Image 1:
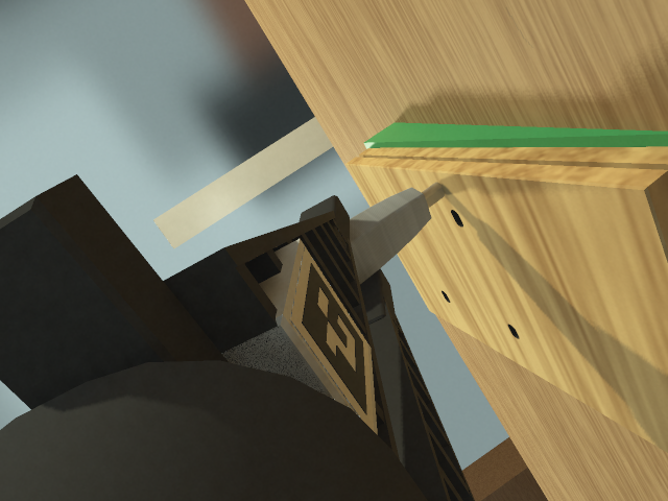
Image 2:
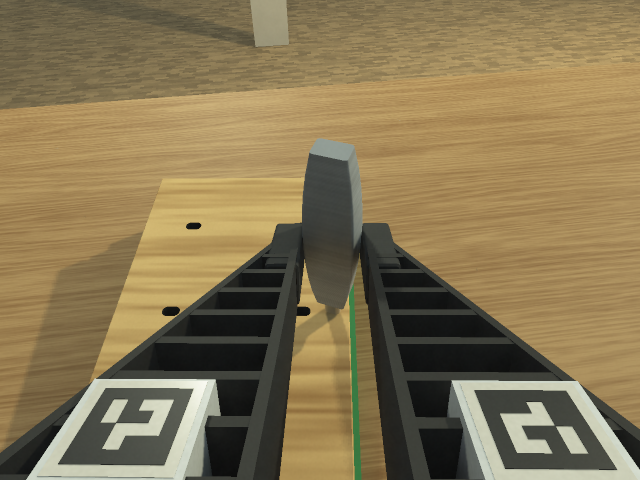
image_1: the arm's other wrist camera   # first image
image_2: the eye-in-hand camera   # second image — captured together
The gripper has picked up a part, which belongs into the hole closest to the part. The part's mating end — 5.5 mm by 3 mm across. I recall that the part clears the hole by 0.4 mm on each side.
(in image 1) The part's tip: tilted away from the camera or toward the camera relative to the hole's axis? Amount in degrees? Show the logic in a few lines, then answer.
If it were straight, the part would be seen about 66° from end-on
It's seen about 66° from end-on
Its tail end leans 66 - 66 = 0°
Answer: 0°
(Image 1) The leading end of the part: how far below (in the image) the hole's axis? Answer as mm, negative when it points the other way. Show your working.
Tip at x=440, y=189, hole at x=457, y=218
Gap along the axis ≈ 0.6 mm
Pushed straight in, it lands at x=441, y=188
Its miss has a component of 33.7 px up in the image
Scale that way ≈ 3.47 px/mm
Offset = 33.7 / 3.47 = 9.7 mm
Answer: -9.7
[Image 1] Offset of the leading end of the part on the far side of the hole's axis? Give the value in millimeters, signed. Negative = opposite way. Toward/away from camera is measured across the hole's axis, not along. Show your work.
Image 1: tip at x=440, y=189, hole at x=457, y=218
Image 2: tip at x=332, y=310, hole at x=301, y=311
Let g be the gap along the axis, d the offset away from image 1's camera, and s the offset downward in image 1
s ≈ -9.7 mm
In image 1 it looks -1.3 mm out along the axis: 0.92 g + 0.4 d + 0.01 s = -1.3
In image 2 it looks -0.6 mm out along the axis: 0.54 g + 0.8 d - 0.25 s = -0.6
Solving: g = 0.5 mm, d = -4.1 mm
Answer: -4.1
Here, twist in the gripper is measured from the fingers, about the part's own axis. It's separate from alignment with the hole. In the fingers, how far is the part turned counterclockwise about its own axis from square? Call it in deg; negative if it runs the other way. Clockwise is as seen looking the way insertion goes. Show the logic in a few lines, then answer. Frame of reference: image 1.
Across its tip, its midline runs from x=438, y=181 to x=442, y=196
Square in the fingers, that would run from x=436, y=181 to x=444, y=197
So it's rolled about 19° clockwise
Answer: -19
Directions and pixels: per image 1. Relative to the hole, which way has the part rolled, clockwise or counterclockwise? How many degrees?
19° clockwise
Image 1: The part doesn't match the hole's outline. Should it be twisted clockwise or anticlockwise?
anticlockwise
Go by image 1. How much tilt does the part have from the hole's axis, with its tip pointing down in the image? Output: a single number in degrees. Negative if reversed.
0
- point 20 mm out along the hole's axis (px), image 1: x=404, y=258
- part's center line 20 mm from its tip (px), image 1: x=385, y=229
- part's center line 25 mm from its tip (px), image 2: x=332, y=264
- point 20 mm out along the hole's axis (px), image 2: x=298, y=276
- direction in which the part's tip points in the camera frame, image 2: [0.02, 0.66, 0.75]
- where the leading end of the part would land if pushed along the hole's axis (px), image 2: x=332, y=310
